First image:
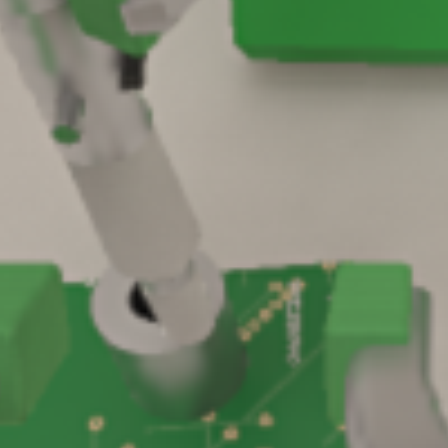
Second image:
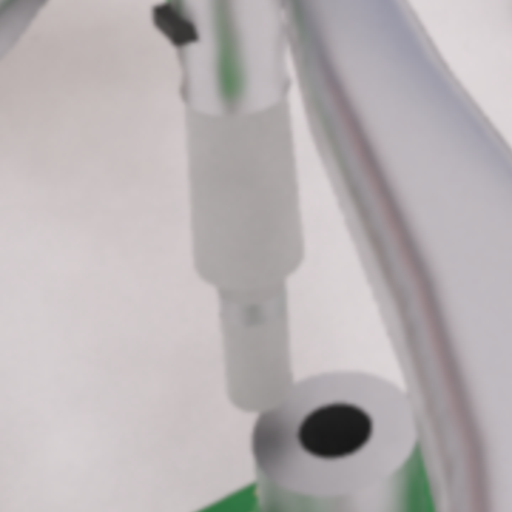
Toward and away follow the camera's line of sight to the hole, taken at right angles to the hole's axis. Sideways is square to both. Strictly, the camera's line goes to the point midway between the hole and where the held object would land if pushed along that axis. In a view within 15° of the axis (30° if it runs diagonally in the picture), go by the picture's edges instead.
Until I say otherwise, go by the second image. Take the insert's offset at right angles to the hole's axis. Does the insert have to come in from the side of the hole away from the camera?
Yes
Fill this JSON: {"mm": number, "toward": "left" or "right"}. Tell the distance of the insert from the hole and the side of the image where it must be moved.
{"mm": 6, "toward": "right"}
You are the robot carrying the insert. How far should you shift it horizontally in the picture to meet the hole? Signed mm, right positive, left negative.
+6 mm
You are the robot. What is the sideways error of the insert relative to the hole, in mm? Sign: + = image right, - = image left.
-6 mm
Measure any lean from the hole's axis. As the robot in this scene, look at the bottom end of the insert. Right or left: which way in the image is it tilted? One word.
left
